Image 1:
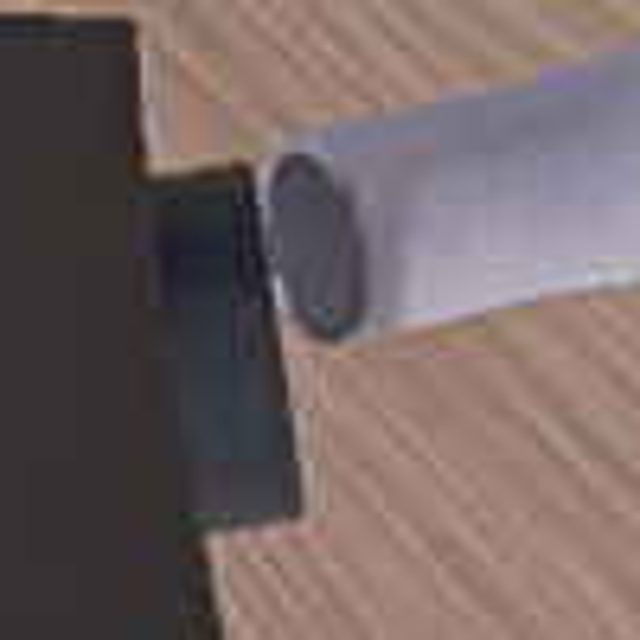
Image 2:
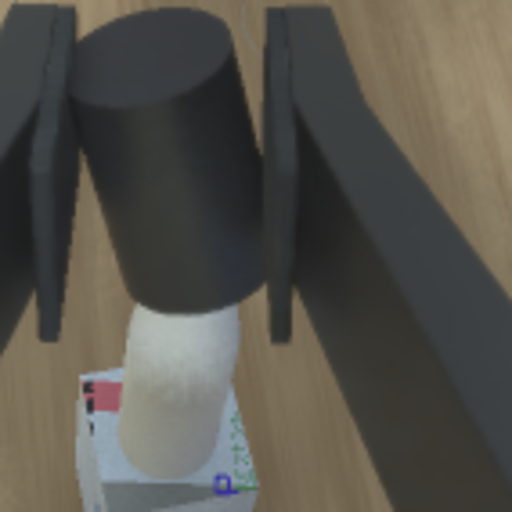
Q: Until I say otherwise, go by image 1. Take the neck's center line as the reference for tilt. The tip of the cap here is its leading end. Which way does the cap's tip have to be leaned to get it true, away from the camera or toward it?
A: Away
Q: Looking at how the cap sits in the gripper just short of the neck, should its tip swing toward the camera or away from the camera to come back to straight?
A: Its tip should swing 27° away from the camera.
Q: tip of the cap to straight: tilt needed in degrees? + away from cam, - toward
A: +27°
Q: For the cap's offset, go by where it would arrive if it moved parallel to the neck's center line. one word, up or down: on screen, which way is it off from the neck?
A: down
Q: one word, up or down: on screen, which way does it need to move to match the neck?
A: up
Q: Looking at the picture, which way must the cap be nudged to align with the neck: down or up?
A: Up
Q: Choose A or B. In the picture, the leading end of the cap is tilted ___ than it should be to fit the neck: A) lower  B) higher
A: A
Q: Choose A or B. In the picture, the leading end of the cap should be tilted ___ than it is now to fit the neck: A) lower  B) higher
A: B
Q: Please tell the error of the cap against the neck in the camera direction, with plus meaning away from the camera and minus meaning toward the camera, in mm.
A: -4 mm
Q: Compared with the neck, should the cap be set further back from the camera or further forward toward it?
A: Further back
